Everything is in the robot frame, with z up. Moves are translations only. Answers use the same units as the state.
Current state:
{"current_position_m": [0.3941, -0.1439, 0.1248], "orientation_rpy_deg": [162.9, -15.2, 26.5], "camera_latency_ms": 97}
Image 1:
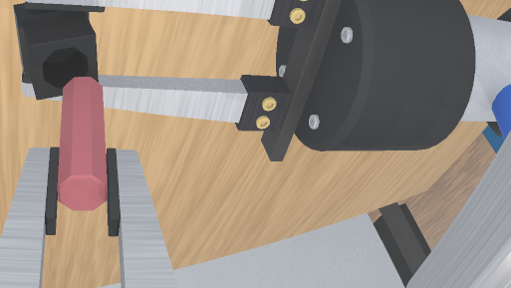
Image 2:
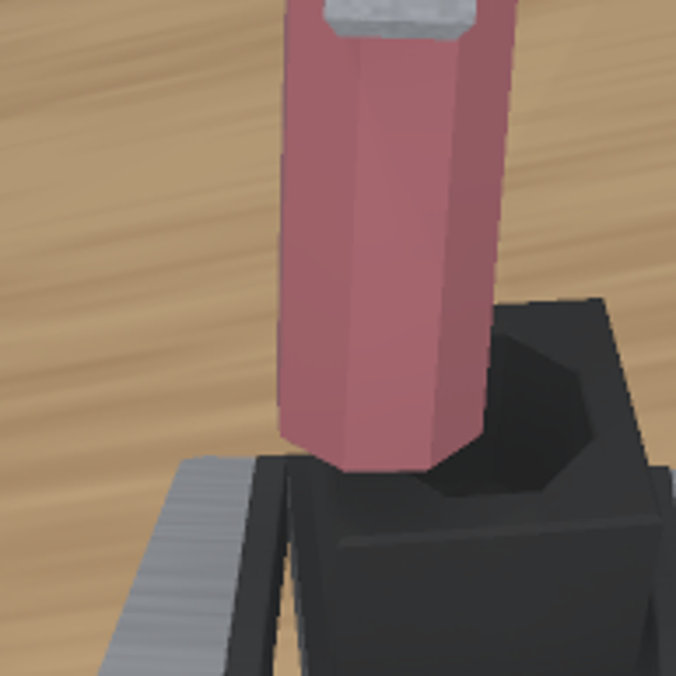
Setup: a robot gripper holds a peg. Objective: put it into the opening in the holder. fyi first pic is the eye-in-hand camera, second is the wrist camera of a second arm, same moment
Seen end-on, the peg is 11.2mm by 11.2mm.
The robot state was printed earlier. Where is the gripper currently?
[0.3941, -0.1439, 0.1248]
